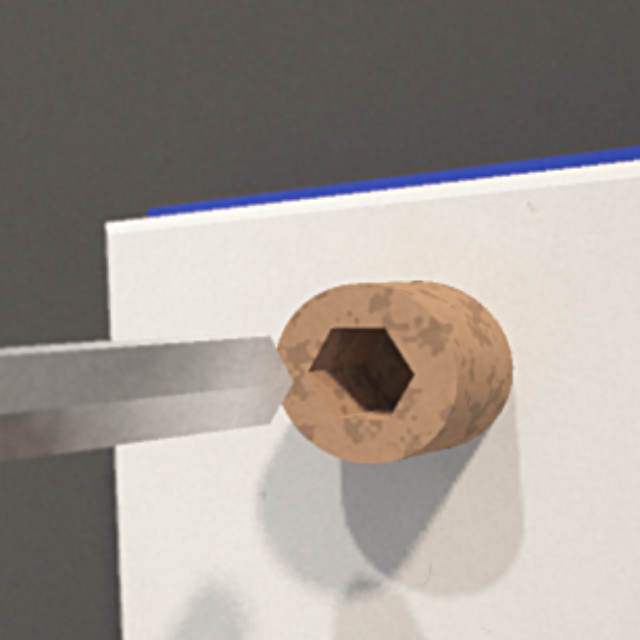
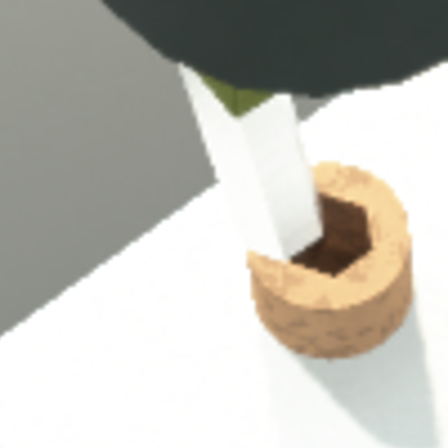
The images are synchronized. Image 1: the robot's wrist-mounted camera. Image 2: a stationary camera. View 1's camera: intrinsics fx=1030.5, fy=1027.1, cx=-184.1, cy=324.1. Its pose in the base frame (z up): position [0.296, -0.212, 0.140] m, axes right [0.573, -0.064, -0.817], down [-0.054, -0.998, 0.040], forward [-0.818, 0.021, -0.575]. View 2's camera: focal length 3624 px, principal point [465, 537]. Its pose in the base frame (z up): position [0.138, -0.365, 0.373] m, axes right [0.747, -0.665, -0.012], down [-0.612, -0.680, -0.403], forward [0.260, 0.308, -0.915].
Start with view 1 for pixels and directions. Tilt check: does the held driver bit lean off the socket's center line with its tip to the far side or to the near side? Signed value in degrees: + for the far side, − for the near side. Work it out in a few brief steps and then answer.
If it were straight, the held driver bit would be seen about 32° from end-on
It's seen about 38° from end-on
Its tail end leans 38 - 32 = 6° to the far side, so its tip points to the near side
So: -6

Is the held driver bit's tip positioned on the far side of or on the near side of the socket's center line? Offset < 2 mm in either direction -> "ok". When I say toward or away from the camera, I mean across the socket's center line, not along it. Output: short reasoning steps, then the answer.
View 1: tip at [251, 377], socket at [359, 373]
View 2: tip at [280, 221], socket at [327, 234]
Let g be the gap along the axis, d the offset away from view 1's camera, and s the offset downward in view 1
s ≈ -0.9 mm
In view 1 it looks 9.0 mm out along the axis: 0.46 g + 0.89 d + 0.01 s = 9.0
In view 2 it looks 1.8 mm out along the axis: 0.48 g - 0.59 d - 0.65 s = 1.8
Solving: g = 9.2 mm, d = 5.4 mm
So: Far side

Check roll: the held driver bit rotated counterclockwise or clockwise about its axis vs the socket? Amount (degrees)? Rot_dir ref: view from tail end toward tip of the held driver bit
Clockwise, 3 degrees

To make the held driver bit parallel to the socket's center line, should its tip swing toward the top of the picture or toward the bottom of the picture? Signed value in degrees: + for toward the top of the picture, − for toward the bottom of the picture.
+1

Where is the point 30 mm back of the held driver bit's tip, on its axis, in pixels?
[7, 402]

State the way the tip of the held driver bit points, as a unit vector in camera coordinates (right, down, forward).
[0.87, -0.04, 0.49]

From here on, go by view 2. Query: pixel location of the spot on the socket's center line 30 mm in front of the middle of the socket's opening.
[312, 85]

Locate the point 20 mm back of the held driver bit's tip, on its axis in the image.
[252, 133]

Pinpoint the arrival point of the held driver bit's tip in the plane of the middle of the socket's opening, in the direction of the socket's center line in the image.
[285, 264]

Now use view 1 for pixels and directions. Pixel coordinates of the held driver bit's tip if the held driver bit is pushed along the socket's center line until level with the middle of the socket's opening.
[304, 371]
